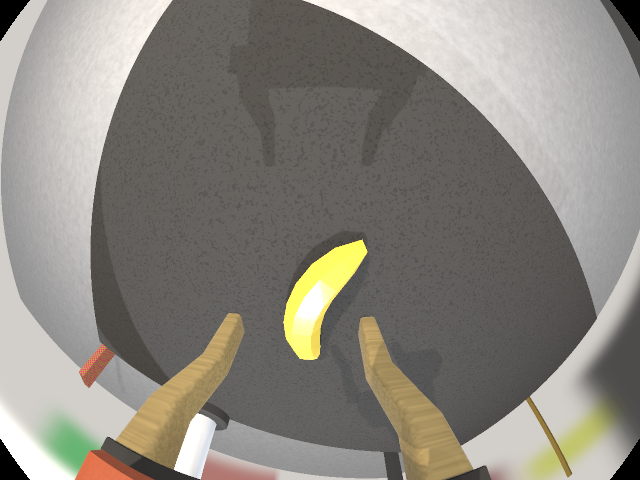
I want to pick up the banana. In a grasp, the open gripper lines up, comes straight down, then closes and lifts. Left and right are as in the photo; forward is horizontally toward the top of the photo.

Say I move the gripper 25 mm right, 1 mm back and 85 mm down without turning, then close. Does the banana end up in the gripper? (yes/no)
no

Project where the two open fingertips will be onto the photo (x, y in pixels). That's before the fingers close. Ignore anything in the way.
[306, 254] and [375, 254]
